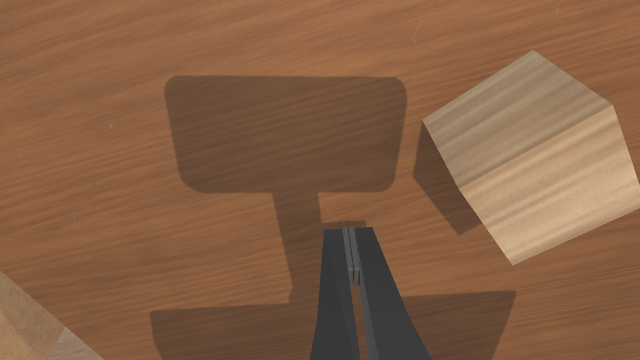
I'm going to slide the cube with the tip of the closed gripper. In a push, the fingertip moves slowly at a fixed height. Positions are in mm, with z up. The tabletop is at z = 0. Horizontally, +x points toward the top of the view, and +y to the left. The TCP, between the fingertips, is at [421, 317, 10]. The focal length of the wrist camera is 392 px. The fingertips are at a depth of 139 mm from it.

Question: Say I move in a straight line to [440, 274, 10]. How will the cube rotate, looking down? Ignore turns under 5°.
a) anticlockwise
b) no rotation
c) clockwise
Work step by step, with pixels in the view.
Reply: The push goes from [347, 235] to [481, 188].
In the view, it goes mostly right.
The center of mass is at [522, 158]. Projected to the push's height, it's at [511, 144].
The push's line passes below the center of mass.
Pushing right, below the center of mass, turns it counterclockwise.
Answer: a

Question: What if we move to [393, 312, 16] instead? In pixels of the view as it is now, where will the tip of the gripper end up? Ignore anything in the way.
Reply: [360, 297]

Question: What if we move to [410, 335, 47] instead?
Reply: [297, 350]
